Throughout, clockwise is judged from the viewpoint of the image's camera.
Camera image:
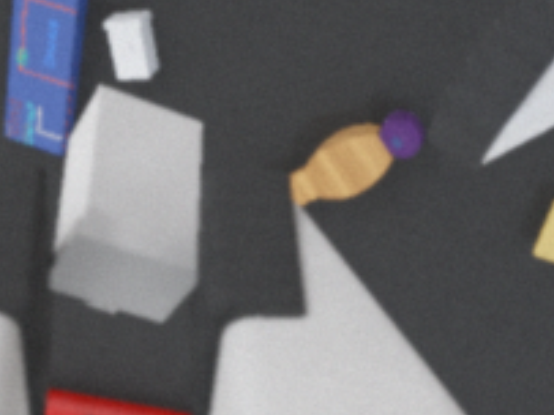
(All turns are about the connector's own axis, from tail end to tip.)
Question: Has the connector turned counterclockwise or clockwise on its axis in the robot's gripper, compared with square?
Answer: clockwise
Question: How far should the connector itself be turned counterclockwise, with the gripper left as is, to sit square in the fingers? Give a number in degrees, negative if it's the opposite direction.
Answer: 23
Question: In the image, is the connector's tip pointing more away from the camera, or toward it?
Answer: away
